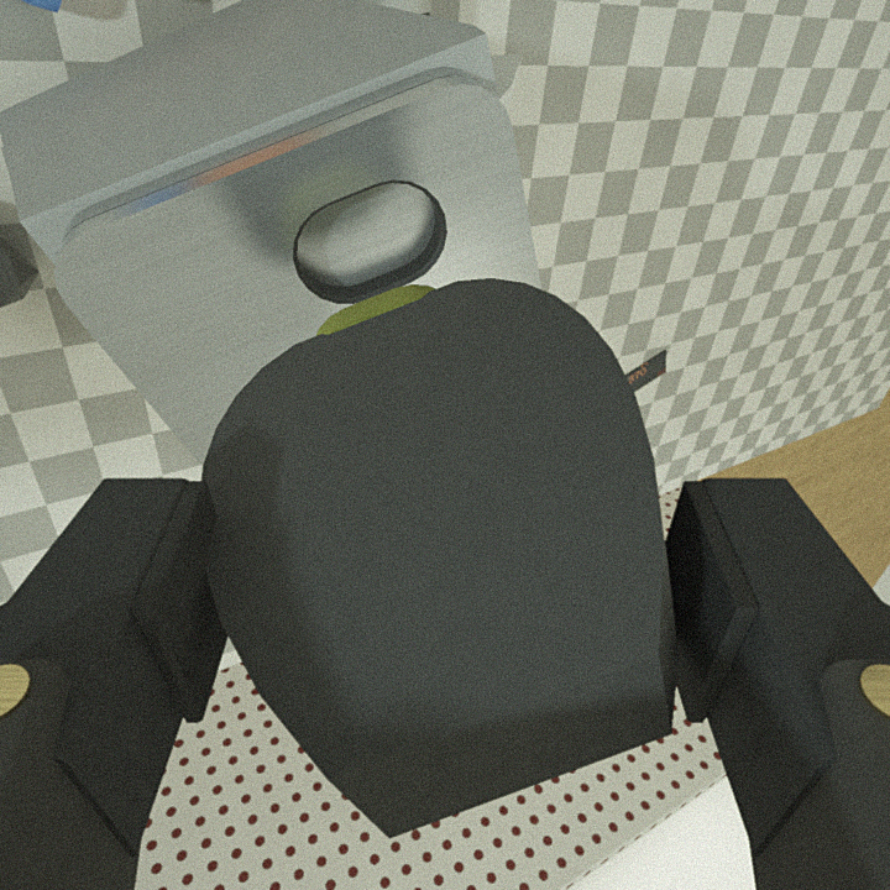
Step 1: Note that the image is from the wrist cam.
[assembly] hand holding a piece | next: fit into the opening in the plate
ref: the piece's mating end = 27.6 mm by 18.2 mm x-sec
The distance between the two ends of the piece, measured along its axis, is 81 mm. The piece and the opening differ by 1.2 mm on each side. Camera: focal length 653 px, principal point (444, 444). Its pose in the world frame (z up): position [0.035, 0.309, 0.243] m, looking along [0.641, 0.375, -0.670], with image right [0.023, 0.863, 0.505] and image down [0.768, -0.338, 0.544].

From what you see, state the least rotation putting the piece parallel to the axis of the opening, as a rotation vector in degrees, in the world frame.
[-4, 5, 2]
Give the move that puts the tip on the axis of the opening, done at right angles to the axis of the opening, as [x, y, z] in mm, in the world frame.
[-6.2, 2.3, 1.0]
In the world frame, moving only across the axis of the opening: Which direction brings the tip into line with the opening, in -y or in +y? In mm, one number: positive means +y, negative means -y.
2.3
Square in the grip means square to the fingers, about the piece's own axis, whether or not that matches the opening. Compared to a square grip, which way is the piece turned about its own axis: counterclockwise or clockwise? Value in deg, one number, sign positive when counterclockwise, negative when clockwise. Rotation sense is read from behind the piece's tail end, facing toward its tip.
17
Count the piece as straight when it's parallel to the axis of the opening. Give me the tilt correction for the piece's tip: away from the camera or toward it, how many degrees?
Toward the camera, 7°
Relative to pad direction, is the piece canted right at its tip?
no
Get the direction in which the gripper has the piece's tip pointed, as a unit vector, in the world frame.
[0.03, 0.31, -0.95]
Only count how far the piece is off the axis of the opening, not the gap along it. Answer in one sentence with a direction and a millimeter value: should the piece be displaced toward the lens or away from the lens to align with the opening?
It should be displaced 5.2 mm toward the lens.
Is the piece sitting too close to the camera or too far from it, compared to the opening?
Too far
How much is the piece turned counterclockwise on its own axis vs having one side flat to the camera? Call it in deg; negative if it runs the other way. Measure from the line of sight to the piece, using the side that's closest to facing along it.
6
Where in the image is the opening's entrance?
(371, 245)
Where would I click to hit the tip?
(385, 331)
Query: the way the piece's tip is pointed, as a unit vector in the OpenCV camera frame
[-0.21, -0.60, 0.77]
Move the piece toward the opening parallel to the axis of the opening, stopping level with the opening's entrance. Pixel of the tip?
(362, 275)
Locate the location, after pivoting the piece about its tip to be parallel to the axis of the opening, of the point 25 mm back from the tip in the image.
(419, 417)
